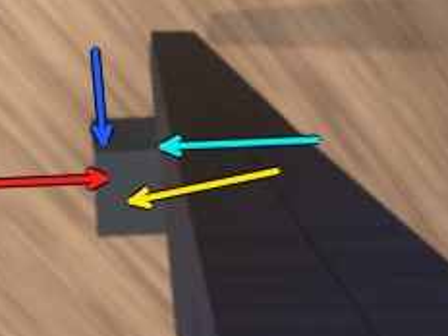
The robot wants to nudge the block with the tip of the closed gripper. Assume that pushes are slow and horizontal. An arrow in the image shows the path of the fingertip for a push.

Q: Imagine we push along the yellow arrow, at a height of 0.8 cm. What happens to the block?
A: It slides, and turns clockwise by about 30° (seen from above).
